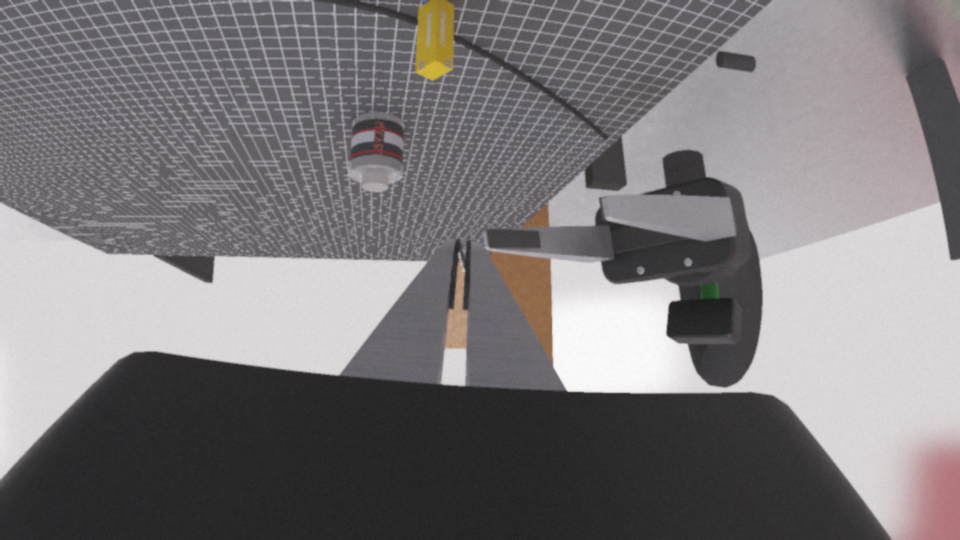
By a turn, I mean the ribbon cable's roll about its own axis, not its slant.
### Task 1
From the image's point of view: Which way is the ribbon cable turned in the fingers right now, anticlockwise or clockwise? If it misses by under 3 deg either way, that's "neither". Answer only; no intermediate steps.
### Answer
anticlockwise

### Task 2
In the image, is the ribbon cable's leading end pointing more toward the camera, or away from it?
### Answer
away
